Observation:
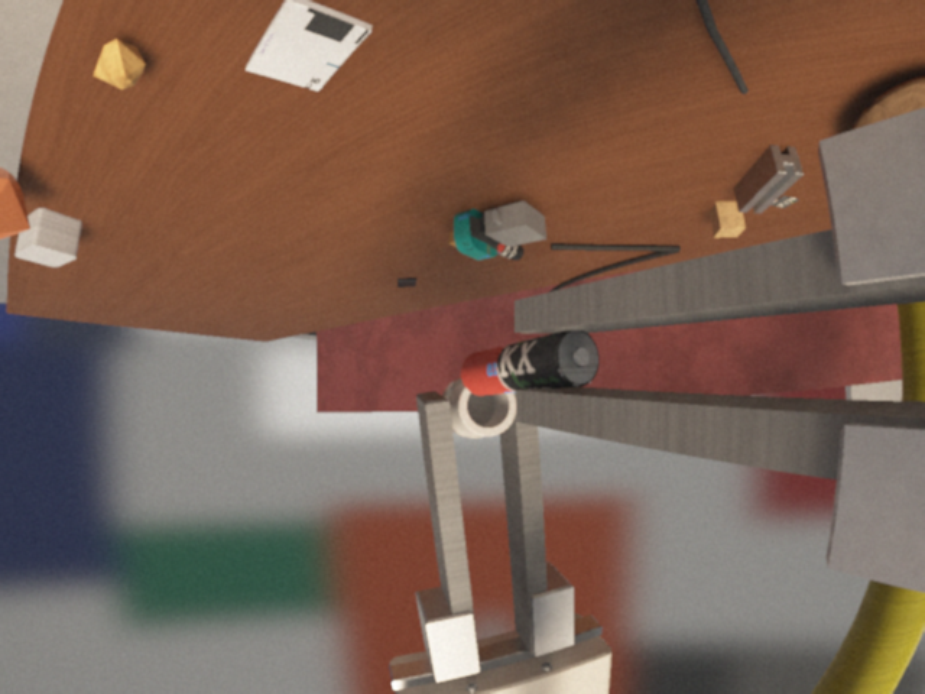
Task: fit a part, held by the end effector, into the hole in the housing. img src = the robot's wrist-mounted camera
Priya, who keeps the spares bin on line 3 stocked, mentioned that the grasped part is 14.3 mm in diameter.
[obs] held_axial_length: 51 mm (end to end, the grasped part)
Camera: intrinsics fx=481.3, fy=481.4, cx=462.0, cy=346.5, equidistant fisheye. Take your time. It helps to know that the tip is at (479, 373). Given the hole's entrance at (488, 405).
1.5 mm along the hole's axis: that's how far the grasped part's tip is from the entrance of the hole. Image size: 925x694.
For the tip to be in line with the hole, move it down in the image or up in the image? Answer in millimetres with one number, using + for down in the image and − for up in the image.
11

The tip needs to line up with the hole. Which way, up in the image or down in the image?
down

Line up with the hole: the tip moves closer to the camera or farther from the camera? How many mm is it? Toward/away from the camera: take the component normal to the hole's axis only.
2 mm farther

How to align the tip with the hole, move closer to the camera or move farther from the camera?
farther

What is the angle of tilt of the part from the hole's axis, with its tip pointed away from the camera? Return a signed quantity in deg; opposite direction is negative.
-13

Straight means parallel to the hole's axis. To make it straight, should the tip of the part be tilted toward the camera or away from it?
The tip should be tilted 13° away from the camera.
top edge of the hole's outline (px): (484, 383)
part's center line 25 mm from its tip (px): (522, 366)
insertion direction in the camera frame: [-0.24, 0.13, 0.96]
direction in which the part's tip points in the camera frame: [-0.45, 0.13, 0.88]
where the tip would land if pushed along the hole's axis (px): (478, 374)
